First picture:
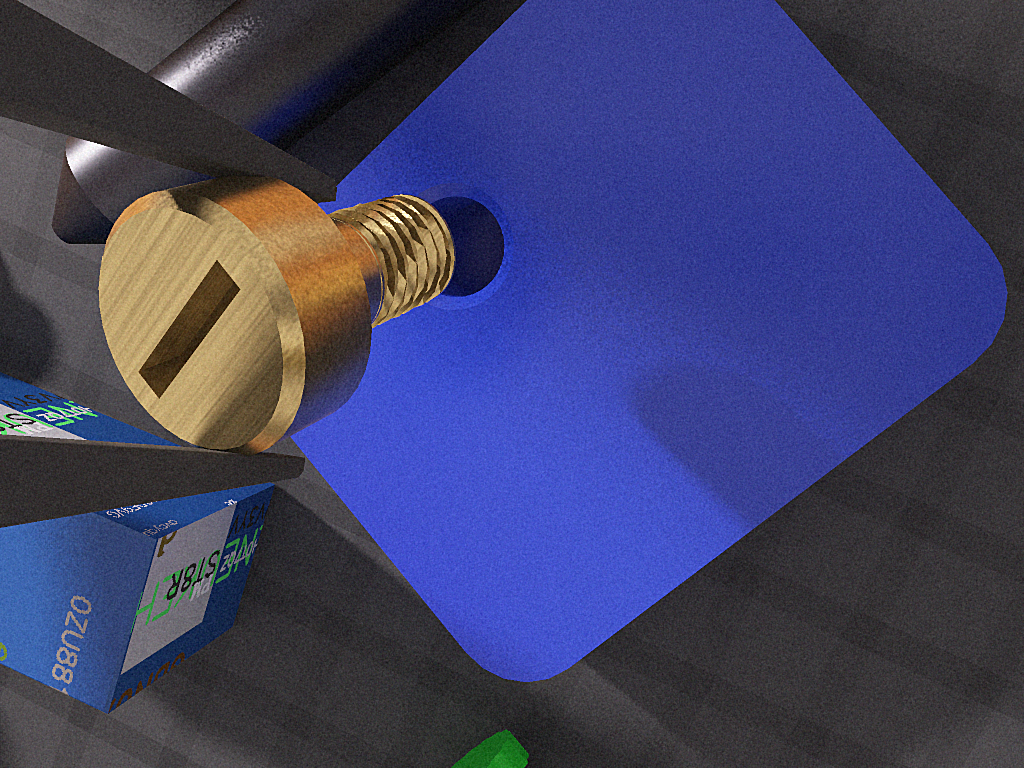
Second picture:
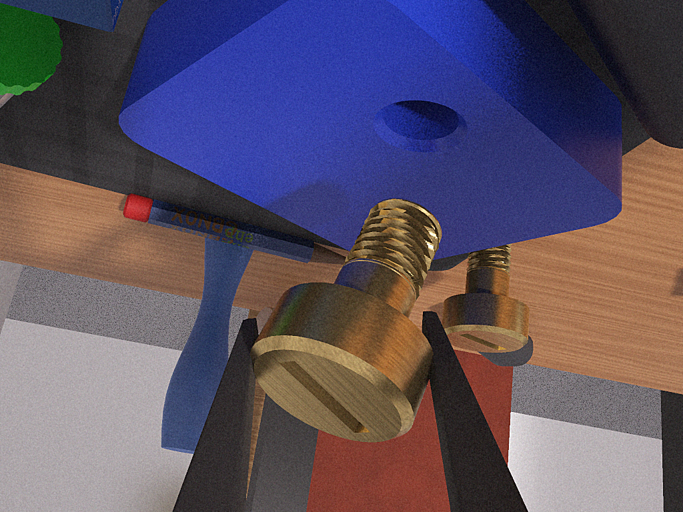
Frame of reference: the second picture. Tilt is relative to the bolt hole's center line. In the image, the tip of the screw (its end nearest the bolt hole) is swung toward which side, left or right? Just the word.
right
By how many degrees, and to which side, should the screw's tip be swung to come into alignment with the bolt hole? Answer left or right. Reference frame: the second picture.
14 degrees, left
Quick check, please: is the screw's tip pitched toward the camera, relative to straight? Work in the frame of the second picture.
No
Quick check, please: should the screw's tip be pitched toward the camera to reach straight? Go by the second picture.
Yes
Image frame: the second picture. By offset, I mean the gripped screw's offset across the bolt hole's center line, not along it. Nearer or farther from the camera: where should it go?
nearer
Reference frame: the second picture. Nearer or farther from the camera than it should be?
farther
